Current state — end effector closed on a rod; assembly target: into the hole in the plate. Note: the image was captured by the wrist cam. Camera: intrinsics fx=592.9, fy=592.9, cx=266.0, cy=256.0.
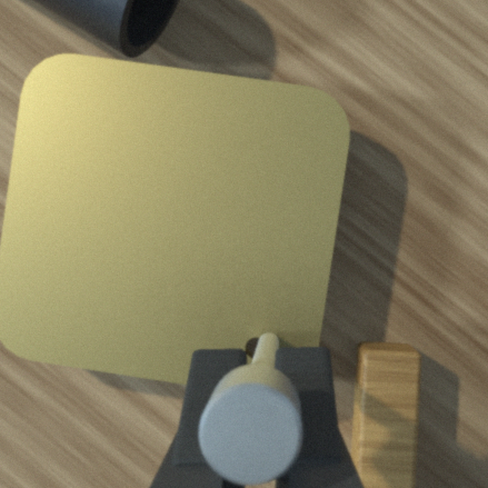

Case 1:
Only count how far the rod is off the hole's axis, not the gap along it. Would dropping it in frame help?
Yes

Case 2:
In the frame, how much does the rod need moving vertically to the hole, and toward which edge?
2 mm, toward the bottom edge

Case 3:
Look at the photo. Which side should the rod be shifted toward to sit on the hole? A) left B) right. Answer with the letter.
A

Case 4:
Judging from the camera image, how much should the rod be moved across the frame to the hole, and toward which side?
3 mm toward the left
